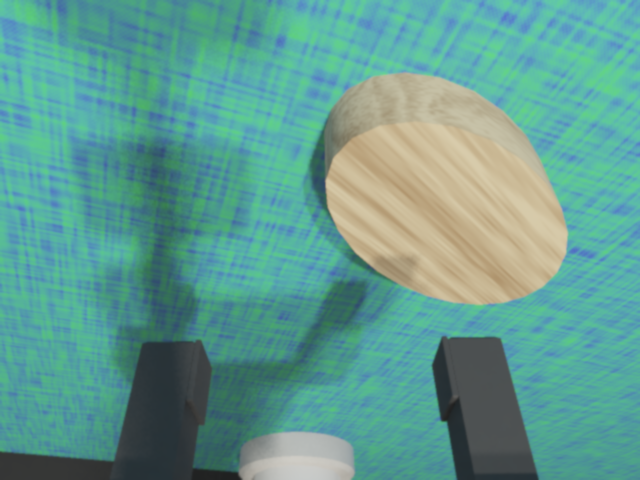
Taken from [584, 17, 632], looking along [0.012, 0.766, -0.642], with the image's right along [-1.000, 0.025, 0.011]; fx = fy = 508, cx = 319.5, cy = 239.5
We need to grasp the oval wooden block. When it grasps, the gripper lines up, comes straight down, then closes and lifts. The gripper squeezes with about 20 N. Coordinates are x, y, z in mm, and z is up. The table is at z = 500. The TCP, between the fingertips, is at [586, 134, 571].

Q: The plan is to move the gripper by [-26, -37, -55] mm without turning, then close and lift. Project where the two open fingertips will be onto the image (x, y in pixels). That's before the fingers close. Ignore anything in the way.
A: [305, 96] and [523, 93]

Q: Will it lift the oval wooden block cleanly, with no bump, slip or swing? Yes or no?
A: No
